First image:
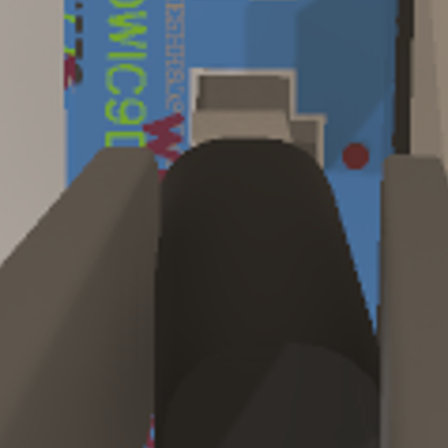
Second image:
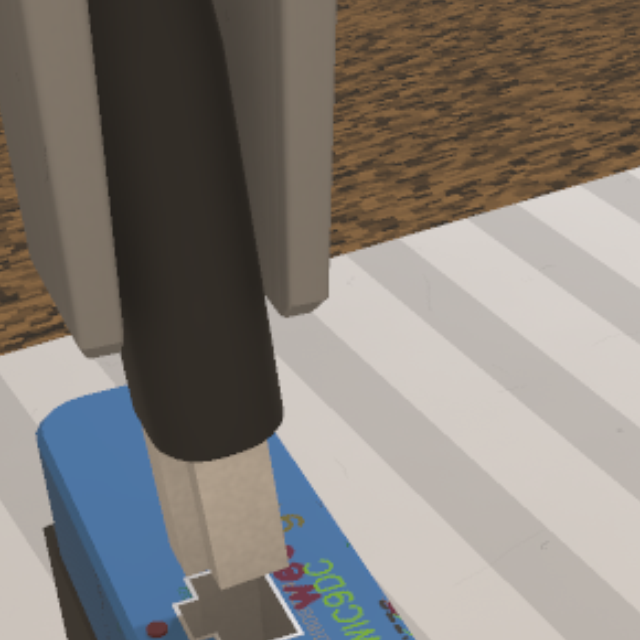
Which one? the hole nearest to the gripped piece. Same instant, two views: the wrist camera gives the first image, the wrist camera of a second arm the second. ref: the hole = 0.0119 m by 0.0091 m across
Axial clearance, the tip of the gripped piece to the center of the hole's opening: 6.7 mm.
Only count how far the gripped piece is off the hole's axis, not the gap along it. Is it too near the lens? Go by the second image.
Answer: No
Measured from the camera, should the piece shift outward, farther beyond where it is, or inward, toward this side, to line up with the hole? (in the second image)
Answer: Inward
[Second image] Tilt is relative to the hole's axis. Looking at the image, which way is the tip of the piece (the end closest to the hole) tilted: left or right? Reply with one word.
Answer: right
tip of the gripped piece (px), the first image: (236, 188)
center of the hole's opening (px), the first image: (242, 153)
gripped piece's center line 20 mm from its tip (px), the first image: (247, 271)
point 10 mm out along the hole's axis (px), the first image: (238, 187)
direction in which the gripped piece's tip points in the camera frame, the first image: [-0.02, -0.22, 0.98]
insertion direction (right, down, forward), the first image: [0.04, -0.21, 0.98]
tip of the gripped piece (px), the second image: (234, 544)
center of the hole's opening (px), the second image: (242, 605)
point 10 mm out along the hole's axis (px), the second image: (232, 523)
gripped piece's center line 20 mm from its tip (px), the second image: (198, 364)
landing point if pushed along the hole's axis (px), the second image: (241, 599)
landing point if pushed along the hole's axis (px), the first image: (238, 165)
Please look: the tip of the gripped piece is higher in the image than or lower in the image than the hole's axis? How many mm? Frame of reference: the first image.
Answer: 1.0 mm lower
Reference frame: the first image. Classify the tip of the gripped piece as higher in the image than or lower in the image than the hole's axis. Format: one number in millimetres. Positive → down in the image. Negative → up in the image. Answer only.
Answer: +1.0
